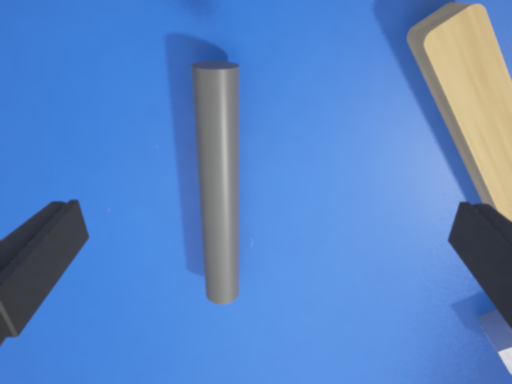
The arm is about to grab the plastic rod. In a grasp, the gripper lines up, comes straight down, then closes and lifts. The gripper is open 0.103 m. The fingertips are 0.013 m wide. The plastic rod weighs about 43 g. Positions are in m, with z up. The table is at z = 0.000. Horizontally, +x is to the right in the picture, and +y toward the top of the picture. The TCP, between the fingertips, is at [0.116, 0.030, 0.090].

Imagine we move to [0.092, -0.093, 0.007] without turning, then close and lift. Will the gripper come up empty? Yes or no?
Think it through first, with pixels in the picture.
Open fingertips: [149, 302] and [306, 304]
Their height above the table: 0.007 m
Way in: clear.
Between the pads: nothing. They close 0.008 m to the side of it.
Answer: Yes
